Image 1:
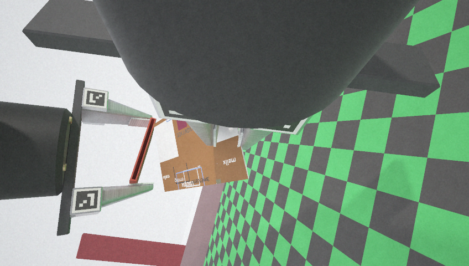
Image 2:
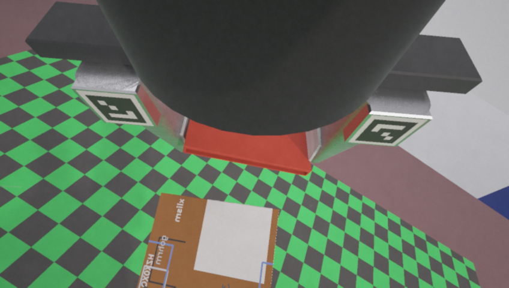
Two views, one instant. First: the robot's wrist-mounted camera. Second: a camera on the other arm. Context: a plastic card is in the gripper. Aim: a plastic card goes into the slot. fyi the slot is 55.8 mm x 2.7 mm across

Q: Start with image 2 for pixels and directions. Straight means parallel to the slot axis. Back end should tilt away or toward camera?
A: toward
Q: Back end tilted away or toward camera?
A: away
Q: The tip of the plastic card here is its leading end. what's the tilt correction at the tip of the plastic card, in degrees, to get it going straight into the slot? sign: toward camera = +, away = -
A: -20°
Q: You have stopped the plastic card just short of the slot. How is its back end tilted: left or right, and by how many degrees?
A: Left, 5°
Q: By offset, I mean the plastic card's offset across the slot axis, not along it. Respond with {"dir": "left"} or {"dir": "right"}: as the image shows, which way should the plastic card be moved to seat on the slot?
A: {"dir": "right"}
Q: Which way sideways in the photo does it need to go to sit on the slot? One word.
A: right
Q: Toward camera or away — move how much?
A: 10.8 mm toward the camera.
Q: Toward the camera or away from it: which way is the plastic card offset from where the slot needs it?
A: Away
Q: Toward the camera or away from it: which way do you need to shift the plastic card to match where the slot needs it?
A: Toward
